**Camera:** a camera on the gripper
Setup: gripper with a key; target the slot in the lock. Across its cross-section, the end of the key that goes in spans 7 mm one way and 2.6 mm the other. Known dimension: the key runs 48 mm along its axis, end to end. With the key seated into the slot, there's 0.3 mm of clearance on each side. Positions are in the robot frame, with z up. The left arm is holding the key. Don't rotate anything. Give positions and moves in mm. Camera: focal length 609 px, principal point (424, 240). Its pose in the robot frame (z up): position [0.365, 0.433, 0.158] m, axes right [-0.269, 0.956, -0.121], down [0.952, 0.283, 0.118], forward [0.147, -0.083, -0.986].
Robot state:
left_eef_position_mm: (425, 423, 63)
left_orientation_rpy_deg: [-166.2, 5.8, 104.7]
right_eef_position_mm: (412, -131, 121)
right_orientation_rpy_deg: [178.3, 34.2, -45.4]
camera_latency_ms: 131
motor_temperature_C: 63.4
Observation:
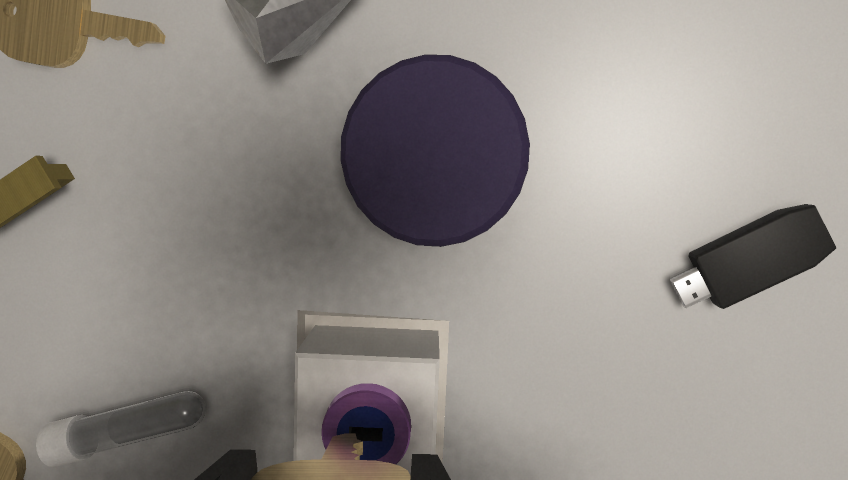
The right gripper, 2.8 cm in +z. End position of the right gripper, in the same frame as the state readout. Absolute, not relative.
(412, -131, 149)
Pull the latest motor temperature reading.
63.4 C
